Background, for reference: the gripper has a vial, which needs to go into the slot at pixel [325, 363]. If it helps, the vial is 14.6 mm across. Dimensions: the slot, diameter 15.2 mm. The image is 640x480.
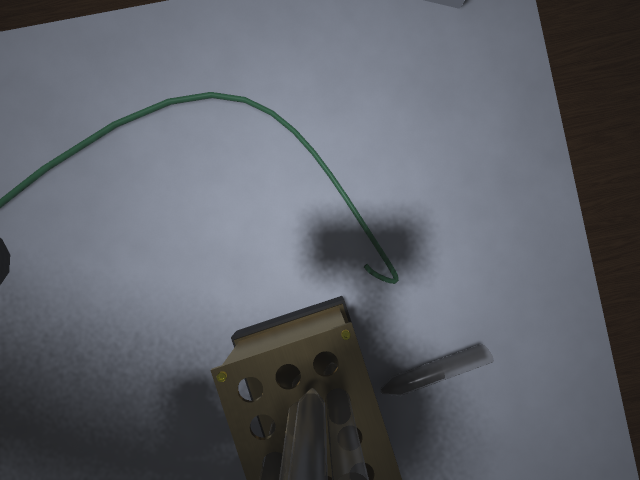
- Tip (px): (312, 391)
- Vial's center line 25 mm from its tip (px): (310, 425)
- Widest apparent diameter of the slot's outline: 26 px
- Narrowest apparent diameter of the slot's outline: 25 px
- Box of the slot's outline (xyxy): [313, 351, 338, 376]
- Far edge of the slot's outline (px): (326, 376)
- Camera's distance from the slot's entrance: 16.0 cm
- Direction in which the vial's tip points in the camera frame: [0.00, 0.00, 1.00]
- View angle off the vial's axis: 32°
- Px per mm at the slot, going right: 1.7
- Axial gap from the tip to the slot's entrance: 4.5 mm
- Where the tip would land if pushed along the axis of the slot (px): (312, 386)
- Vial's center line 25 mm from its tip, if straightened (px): (312, 424)
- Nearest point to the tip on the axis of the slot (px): (326, 367)
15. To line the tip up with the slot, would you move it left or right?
Right
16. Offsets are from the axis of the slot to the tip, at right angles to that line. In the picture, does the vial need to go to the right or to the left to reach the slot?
It needs to go to the right.
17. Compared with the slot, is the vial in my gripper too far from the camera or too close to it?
It's too far from the camera.
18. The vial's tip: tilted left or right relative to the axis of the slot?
Right
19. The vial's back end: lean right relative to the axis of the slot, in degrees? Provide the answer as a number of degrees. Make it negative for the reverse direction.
-2
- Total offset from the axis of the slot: 15.5 mm
